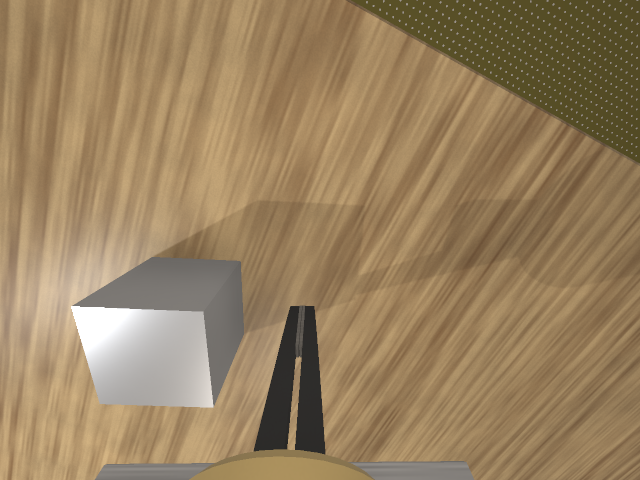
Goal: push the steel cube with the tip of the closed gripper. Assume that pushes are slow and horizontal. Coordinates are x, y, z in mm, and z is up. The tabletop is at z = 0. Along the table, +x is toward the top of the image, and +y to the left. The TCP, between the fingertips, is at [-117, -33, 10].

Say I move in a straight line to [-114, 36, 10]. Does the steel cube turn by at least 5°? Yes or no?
No
